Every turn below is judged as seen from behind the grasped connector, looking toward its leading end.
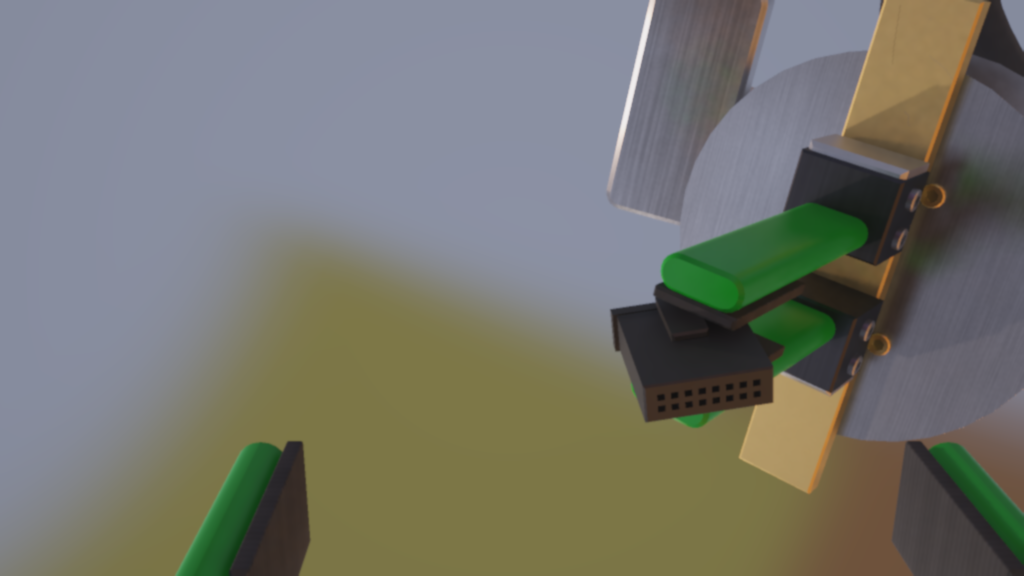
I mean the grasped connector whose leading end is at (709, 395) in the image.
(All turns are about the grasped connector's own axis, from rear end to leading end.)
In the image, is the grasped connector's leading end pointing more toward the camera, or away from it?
toward

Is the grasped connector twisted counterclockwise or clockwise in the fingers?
clockwise

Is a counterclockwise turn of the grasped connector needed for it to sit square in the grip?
yes
